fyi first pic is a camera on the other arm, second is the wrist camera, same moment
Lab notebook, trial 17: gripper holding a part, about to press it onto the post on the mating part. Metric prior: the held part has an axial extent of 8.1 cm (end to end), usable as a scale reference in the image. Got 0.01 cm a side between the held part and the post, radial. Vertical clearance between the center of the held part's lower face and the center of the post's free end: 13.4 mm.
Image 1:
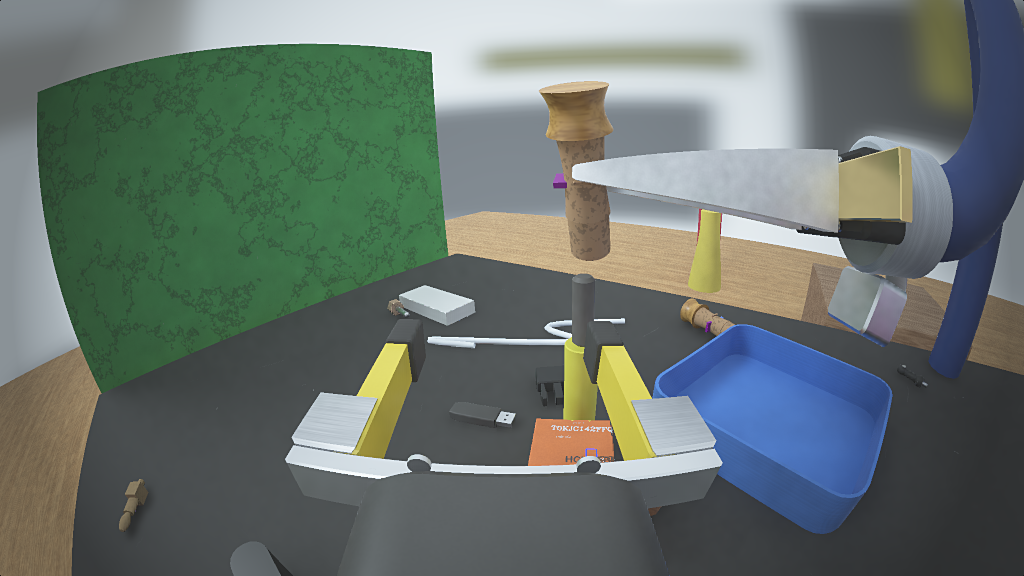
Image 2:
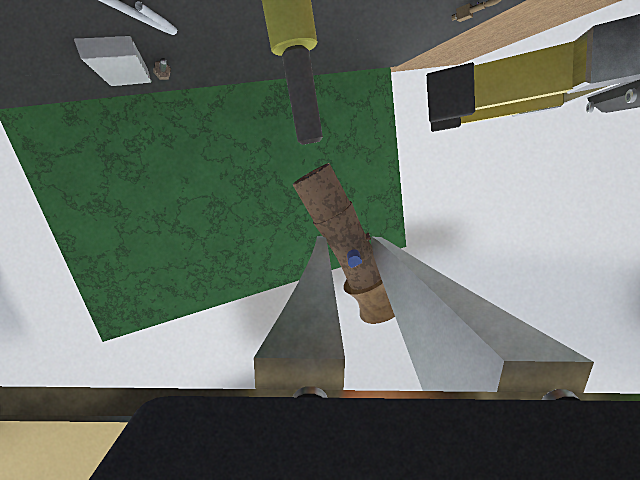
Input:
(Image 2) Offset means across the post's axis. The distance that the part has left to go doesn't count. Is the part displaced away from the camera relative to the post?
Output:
No
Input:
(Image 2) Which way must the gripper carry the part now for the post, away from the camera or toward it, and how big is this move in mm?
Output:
Away from the camera, 3.2 mm.
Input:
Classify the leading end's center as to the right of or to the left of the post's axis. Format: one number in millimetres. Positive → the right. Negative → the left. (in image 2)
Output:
-2.6
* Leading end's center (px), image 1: [590, 249]
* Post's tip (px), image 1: [583, 276]
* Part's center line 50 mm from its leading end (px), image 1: [582, 155]
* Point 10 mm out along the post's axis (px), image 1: [583, 257]
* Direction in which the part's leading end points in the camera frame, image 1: [0.18, 0.77, 0.62]
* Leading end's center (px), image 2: [310, 173]
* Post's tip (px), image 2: [310, 143]
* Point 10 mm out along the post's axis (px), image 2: [314, 164]
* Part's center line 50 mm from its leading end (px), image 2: [357, 258]
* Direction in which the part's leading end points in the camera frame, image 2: [-0.48, -0.83, -0.29]
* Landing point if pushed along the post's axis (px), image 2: [305, 144]
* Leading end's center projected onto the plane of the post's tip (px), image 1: [590, 274]
